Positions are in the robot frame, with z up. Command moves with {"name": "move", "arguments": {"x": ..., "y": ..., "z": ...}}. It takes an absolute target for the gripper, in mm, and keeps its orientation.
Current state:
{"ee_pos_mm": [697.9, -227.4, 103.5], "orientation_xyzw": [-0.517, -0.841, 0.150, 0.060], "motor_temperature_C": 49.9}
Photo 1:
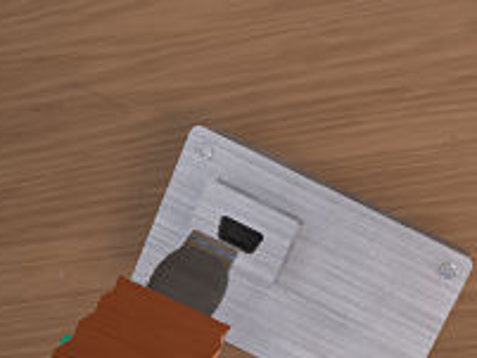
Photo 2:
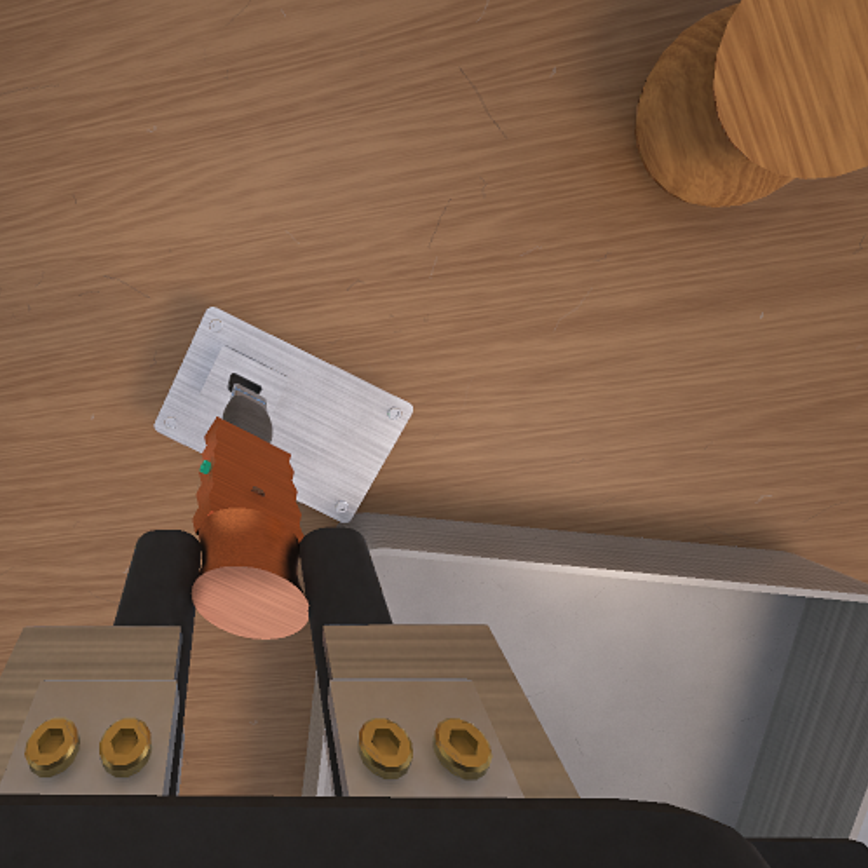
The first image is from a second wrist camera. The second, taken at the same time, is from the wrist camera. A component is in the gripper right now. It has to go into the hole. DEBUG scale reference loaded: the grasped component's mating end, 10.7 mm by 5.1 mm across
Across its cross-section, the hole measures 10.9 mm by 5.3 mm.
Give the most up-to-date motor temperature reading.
49.9 C
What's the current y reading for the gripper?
-227.4 mm
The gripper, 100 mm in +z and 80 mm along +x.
{"name": "move", "arguments": {"x": 777.9, "y": -227.4, "z": 203.5}}
